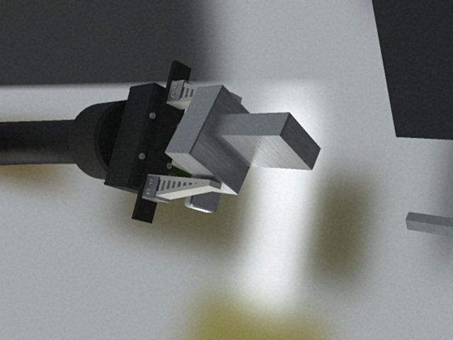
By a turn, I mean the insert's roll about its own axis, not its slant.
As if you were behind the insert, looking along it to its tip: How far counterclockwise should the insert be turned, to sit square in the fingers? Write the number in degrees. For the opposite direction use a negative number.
-15
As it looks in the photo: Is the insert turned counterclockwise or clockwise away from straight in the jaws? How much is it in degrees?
15 degrees clockwise
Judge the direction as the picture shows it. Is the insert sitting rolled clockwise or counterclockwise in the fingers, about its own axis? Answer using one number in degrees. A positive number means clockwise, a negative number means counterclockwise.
15
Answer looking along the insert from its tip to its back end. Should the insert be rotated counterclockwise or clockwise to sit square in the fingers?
counterclockwise
